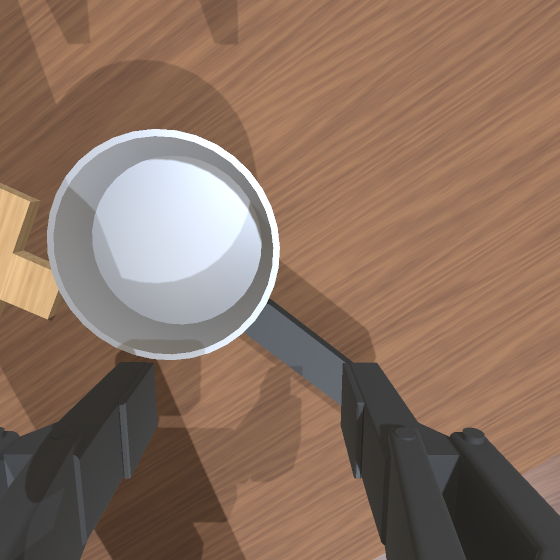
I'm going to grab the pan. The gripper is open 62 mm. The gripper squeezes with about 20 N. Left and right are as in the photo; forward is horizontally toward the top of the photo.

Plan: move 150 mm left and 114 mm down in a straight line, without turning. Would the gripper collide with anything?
Yes
